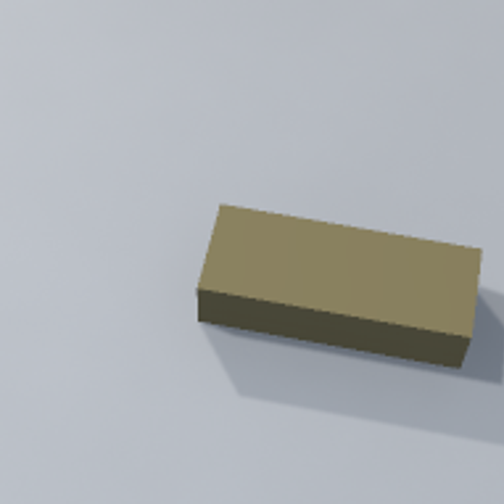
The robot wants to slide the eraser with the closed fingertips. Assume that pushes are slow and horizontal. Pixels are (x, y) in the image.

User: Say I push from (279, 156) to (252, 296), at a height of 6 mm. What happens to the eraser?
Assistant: It slides, and turns counterclockwise by about 35° (seen from above).
